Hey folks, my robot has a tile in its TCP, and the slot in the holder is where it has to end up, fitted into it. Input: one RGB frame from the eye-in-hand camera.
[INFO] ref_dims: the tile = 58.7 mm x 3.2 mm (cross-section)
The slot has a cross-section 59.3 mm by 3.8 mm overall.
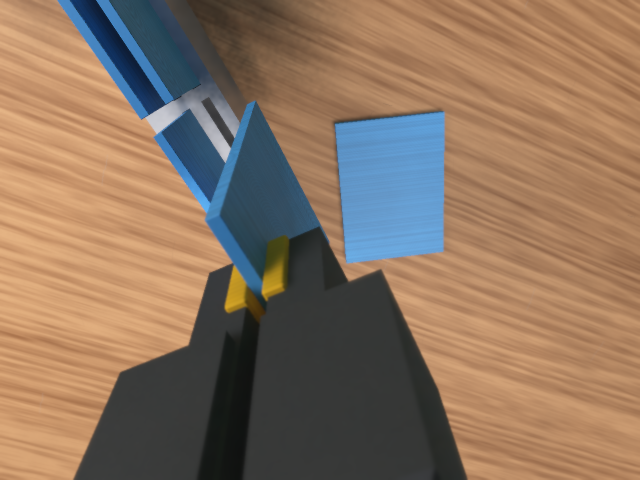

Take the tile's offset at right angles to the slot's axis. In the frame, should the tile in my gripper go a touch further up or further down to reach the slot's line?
down
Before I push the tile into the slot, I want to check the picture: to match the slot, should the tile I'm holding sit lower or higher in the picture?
lower
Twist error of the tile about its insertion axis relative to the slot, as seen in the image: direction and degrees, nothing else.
clockwise 4°
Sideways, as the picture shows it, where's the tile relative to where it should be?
Too far right
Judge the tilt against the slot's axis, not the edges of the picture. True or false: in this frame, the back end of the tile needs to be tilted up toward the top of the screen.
True
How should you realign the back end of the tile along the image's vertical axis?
Tilt it up
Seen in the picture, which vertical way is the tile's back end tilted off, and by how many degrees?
Down, 7°
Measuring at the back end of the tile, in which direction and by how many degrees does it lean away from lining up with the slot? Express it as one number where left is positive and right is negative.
+2°
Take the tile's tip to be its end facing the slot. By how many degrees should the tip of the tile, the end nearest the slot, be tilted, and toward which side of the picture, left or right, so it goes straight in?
2° to the left
